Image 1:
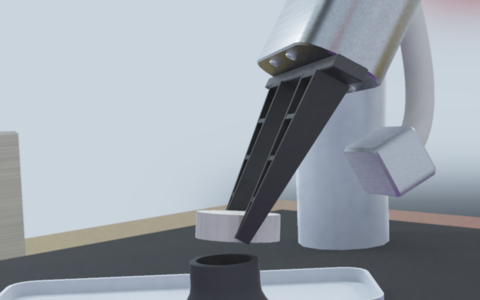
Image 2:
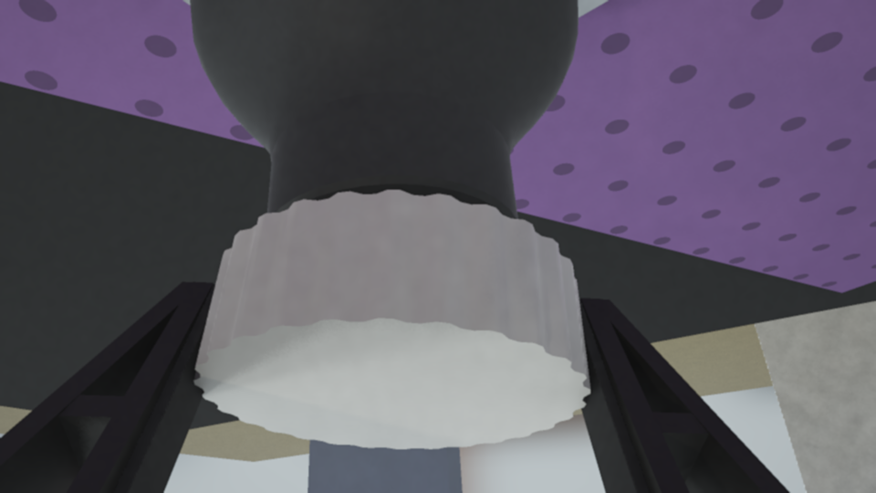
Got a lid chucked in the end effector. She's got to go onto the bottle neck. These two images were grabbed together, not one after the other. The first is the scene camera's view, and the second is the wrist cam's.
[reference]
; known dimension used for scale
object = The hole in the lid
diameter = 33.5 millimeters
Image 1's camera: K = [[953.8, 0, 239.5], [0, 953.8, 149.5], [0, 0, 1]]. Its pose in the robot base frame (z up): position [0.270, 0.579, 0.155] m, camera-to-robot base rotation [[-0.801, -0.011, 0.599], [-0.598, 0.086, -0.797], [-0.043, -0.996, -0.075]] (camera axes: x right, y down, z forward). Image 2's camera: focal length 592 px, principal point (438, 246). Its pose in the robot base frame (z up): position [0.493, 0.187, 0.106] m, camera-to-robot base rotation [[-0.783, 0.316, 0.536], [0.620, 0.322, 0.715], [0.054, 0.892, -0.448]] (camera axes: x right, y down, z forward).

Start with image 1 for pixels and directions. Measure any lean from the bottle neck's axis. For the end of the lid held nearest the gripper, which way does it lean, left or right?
right
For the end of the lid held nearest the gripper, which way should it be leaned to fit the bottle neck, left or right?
left
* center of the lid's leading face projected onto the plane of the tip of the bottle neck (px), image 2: (398, 225)
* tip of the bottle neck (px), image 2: (394, 249)
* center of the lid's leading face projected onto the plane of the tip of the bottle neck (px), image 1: (238, 258)
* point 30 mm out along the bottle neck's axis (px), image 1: (221, 194)
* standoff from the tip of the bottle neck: 0.91 cm
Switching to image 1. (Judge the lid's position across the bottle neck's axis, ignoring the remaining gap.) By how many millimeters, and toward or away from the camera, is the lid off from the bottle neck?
0.7 mm away from the camera.
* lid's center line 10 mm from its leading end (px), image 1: (238, 217)
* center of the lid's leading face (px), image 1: (237, 238)
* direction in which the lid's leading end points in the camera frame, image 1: [-0.04, 1.00, -0.02]
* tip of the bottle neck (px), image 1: (224, 259)
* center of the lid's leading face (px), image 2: (400, 296)
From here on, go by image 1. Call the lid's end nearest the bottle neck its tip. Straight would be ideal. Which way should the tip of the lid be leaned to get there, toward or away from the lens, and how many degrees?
Away from the lens, 5°
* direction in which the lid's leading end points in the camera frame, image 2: [0.01, -0.84, 0.54]
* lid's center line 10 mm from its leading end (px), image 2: (395, 382)
